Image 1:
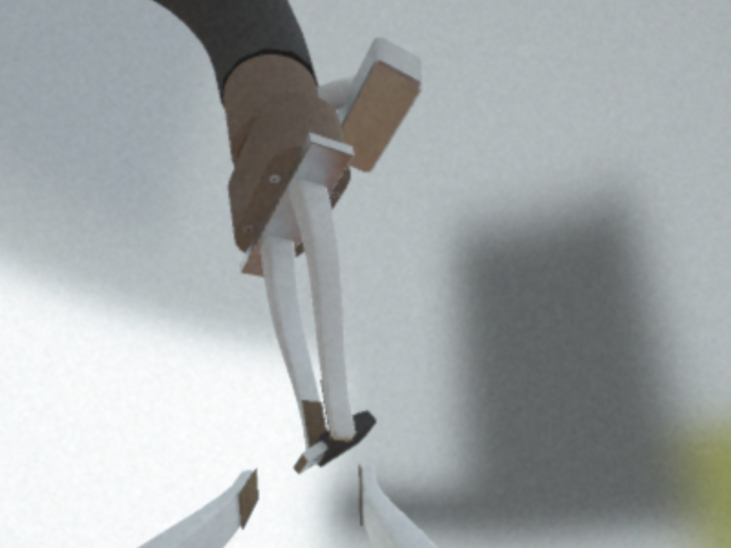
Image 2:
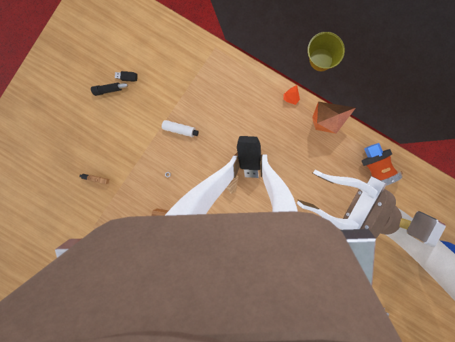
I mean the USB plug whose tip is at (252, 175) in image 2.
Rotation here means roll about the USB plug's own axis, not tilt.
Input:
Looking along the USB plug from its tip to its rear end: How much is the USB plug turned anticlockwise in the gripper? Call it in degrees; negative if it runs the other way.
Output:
8
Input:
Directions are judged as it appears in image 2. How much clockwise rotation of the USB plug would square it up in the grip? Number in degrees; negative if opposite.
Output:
-8
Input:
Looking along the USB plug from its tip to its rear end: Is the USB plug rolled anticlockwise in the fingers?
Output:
yes
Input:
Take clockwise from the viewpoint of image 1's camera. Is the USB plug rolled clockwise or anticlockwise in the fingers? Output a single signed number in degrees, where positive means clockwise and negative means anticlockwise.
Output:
-8
